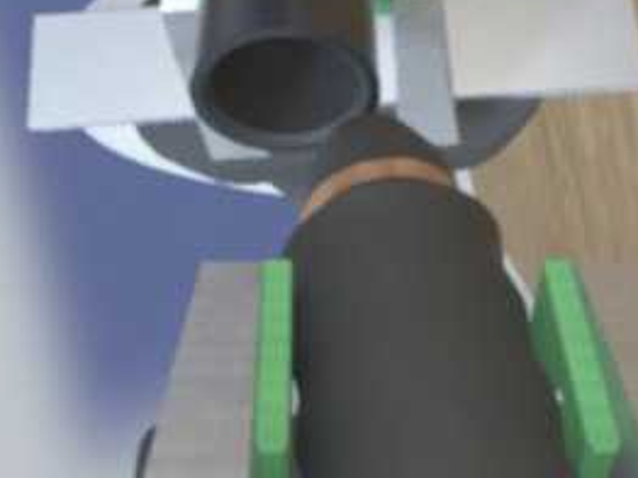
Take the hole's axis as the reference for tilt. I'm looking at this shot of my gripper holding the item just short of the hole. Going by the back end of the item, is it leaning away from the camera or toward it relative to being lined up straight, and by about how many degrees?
Toward the camera, 8.7°
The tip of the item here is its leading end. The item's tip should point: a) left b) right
b
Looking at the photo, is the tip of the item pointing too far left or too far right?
It's pointing too far left.
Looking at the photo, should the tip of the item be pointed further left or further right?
It should be pointed further right.
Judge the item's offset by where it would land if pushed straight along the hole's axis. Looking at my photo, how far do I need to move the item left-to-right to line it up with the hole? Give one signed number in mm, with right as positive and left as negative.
-8.5 mm
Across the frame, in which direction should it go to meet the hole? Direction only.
left
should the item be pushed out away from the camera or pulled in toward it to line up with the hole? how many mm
pulled in toward the camera, 3.9 mm
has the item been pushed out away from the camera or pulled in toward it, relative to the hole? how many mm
pushed out away from the camera, 3.9 mm
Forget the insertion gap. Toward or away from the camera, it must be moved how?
Toward the camera
